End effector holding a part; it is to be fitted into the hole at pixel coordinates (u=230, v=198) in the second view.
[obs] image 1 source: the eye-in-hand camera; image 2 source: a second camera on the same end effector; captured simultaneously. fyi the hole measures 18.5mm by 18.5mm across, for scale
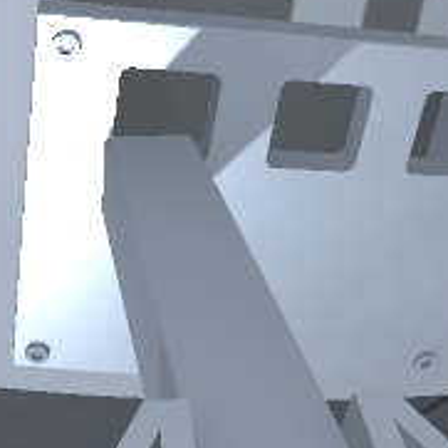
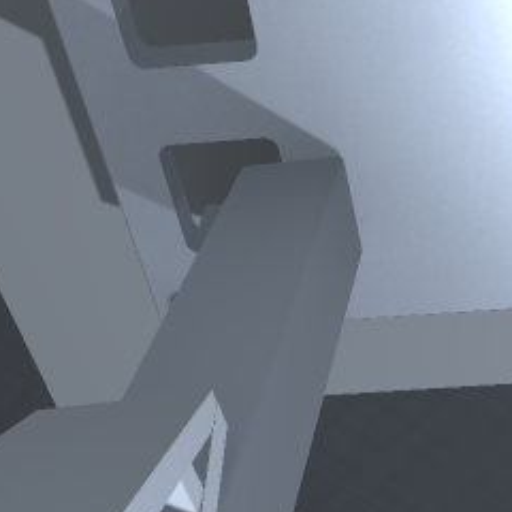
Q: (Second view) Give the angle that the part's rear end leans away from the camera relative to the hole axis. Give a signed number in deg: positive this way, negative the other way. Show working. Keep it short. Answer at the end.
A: If it were straight, the part would be seen about 31° from end-on
It's seen about 27° from end-on
Its rear end leans 31 - 27 = 4° toward the camera, so its tip points away from the camera
Final answer: -4
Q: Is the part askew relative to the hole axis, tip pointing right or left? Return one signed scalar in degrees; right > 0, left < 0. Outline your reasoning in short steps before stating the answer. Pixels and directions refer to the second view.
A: Tip at [304, 210]
50 mm back along its center line: [235, 390]
If it were straight, that would be at [270, 422]
The difference has a component of 40.9 px left
At about 8.29 px/mm, that's 40.9 / 8.29 = 4.9 mm
Its rear end leans asin(4.9 / 50) = 6° that way, so its tip points right
Final answer: 6
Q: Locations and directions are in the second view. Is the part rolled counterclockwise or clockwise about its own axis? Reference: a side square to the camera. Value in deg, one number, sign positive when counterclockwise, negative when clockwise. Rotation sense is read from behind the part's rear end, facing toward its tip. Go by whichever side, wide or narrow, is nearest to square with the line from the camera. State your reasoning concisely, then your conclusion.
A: Across its tip, its midline runs from [259, 214] to [349, 205]
Square to the camera, that would run from [259, 189] to [347, 230]
So it's rolled about 33° counterclockwise
Final answer: 33
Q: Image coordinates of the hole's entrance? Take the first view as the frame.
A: [165, 116]
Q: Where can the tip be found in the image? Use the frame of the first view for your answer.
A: [145, 173]
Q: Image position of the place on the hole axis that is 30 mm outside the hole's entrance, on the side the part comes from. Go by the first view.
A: [182, 208]
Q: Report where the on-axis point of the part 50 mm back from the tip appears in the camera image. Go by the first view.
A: [207, 346]
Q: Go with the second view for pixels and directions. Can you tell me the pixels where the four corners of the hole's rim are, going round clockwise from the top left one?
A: [155, 146], [276, 136], [299, 245], [188, 253]
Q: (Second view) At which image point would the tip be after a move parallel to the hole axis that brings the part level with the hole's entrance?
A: [304, 205]
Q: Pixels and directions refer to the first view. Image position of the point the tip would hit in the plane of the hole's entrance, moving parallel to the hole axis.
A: [145, 169]
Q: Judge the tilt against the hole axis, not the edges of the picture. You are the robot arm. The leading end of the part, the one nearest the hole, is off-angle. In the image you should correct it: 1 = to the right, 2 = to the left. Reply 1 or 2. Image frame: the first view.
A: 1
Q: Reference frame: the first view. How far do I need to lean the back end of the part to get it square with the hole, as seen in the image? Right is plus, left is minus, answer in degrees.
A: -7°
